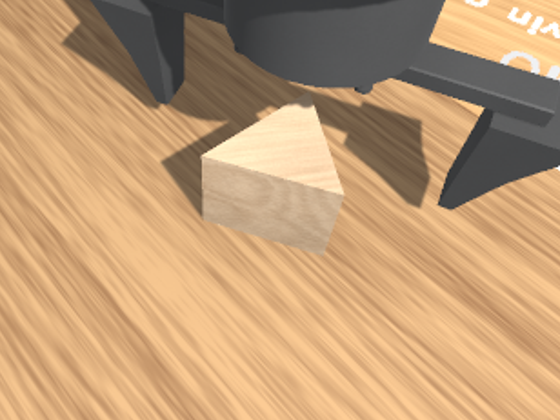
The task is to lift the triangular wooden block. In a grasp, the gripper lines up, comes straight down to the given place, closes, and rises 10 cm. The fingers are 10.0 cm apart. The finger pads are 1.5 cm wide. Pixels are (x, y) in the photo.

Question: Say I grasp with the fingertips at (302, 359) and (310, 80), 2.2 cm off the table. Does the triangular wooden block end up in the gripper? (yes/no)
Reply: yes
